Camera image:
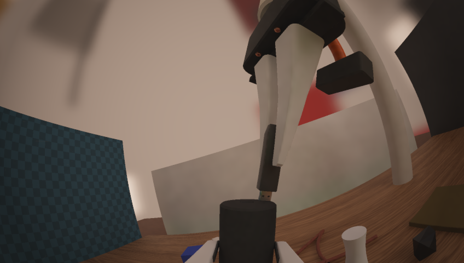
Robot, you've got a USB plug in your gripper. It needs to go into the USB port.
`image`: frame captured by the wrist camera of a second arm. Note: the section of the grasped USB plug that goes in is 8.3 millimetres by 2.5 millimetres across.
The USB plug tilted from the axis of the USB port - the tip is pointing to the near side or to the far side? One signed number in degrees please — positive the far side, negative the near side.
5
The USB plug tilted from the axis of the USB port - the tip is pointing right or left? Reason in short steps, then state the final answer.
Tip at (264, 200)
30 mm back along its center line: (272, 153)
If it were straight, that would be at (264, 153)
The difference has a component of 7.1 px right
At about 1.57 px/mm, that's 7.1 / 1.57 = 4.5 mm
Its rear end leans asin(4.5 / 30) = 9° that way, so its tip points left
So: Left
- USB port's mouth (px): (246, 202)
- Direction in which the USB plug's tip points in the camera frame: [-0.15, 0.98, -0.14]
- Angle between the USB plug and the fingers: 6°
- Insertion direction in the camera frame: [-0.02, 0.97, -0.25]
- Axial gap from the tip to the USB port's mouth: 0.6 mm
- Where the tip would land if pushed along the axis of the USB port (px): (264, 201)
